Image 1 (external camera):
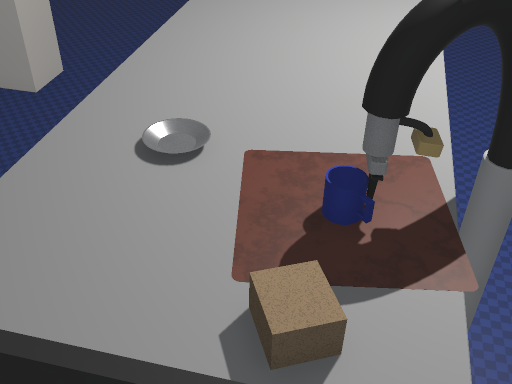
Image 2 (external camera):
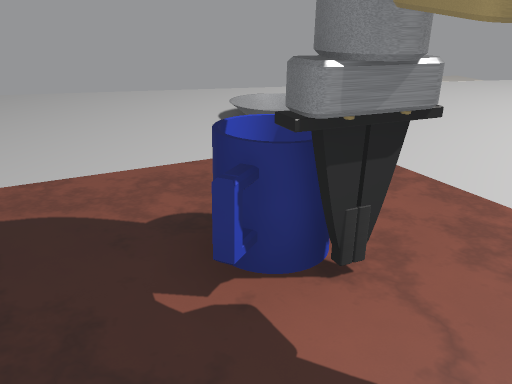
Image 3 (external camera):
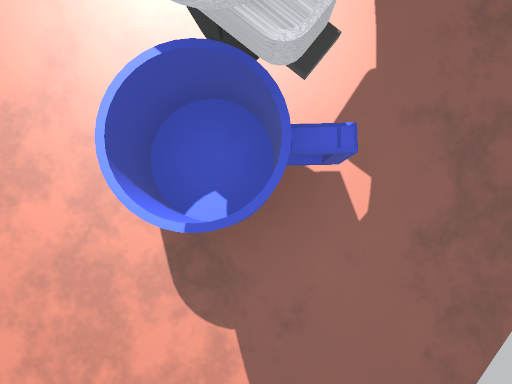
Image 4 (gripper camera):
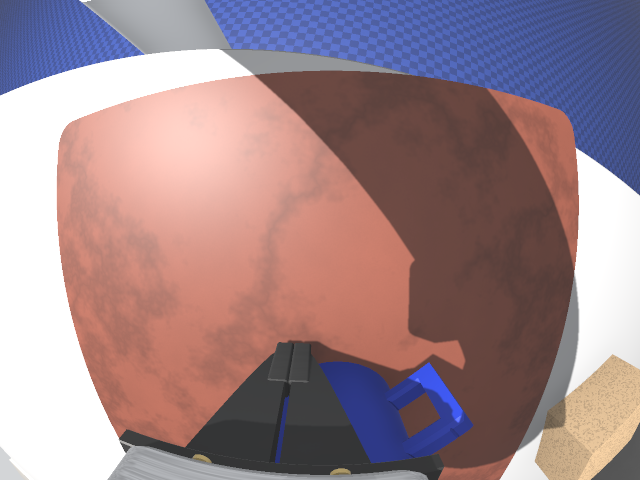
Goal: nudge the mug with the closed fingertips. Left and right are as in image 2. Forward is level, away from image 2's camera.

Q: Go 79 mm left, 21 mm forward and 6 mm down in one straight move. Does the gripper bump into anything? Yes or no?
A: Yes
